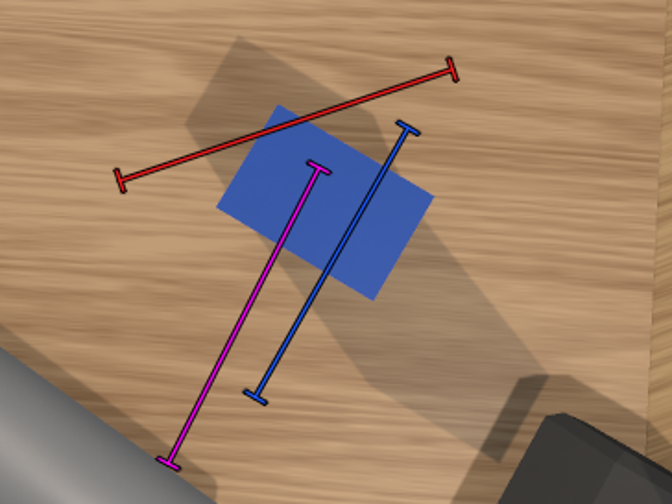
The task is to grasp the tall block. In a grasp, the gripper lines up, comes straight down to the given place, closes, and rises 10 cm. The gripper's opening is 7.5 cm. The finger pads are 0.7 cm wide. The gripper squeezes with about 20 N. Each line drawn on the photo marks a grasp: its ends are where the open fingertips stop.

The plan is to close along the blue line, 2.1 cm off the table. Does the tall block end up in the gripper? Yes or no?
Yes
